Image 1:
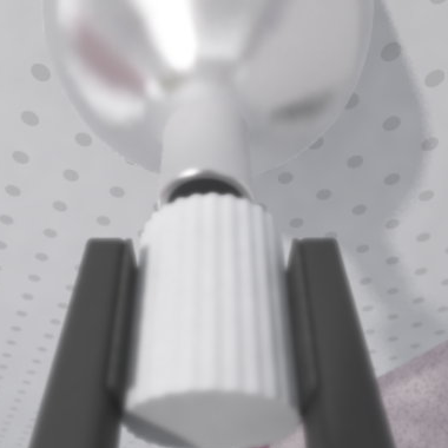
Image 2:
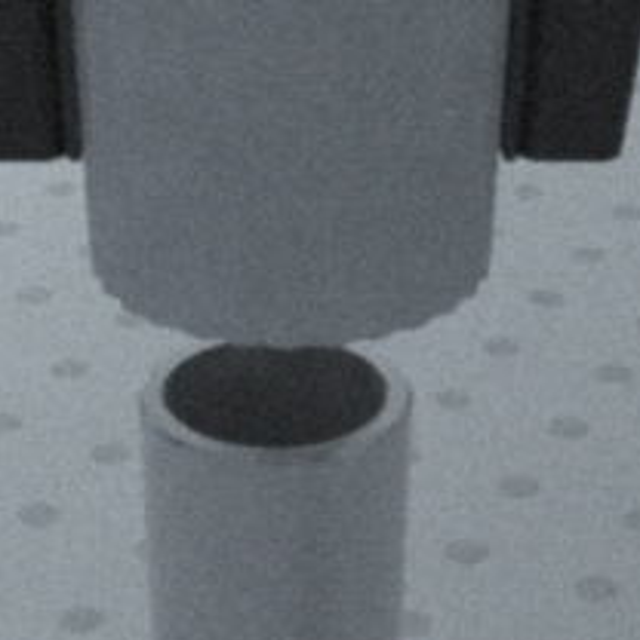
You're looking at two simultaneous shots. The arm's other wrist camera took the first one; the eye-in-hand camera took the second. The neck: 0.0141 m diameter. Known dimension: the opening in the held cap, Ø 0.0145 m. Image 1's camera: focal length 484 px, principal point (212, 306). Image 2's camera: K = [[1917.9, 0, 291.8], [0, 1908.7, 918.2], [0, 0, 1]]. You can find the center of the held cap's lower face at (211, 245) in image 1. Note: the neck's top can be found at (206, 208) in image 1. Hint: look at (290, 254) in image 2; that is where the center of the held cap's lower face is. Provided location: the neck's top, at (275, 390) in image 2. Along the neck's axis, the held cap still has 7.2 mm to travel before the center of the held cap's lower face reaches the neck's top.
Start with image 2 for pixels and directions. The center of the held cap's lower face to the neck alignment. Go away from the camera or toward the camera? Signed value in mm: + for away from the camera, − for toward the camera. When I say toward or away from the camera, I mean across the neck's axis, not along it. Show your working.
Image 2: leading end at (290, 254), neck at (275, 390)
Image 1: leading end at (211, 245), neck at (206, 208)
Let g be the gap along the axis, d the offset away from image 2's camera, and s the offset to the right in image 2
s ≈ 0.8 mm
In image 2 it looks 6.3 mm out along the axis: 0.88 g + 0.47 d = 6.3
In image 1 it looks 5.0 mm out along the axis: 0.71 g - 0.71 d - 0.02 s = 5.0
Solving: g = 7.1 mm, d = 0.1 mm
Final answer: -0.1
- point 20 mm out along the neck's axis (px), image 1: (205, 325)
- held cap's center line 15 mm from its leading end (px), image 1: (211, 340)
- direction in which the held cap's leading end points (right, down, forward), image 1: [0.00, -0.83, 0.55]
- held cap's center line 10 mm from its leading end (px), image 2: (290, 39)
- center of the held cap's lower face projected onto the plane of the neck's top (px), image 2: (290, 389)
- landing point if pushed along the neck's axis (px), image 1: (211, 208)
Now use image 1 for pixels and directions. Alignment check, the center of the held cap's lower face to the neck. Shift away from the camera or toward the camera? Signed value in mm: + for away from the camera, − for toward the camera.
0.1
